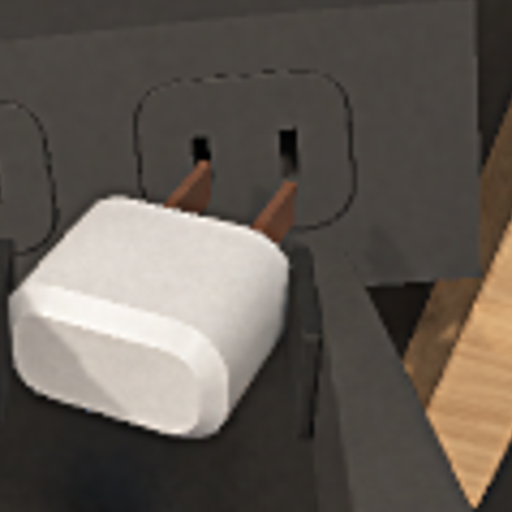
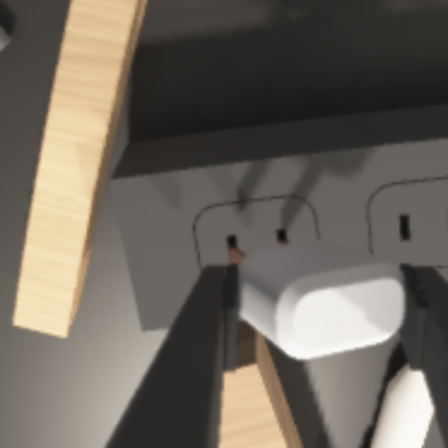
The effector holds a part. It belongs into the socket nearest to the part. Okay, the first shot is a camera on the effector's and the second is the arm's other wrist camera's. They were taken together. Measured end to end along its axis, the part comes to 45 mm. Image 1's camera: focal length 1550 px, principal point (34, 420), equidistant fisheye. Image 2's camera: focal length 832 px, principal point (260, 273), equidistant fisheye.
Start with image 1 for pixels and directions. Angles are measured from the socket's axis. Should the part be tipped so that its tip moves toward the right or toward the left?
Its tip should move toward the left.
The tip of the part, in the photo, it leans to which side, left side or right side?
right
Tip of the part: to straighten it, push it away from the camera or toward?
Away
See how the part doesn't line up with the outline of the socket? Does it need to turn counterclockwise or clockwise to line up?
counterclockwise
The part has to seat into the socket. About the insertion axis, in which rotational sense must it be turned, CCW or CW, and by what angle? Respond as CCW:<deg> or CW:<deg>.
CCW:7
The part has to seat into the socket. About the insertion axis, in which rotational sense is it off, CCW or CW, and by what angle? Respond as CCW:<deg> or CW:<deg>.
CW:7
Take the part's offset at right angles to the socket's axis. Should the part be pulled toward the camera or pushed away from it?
pulled
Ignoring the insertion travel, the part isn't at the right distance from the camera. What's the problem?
It's too far from the camera.
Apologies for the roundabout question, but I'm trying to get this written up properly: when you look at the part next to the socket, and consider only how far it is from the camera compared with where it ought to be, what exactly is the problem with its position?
It's too far from the camera
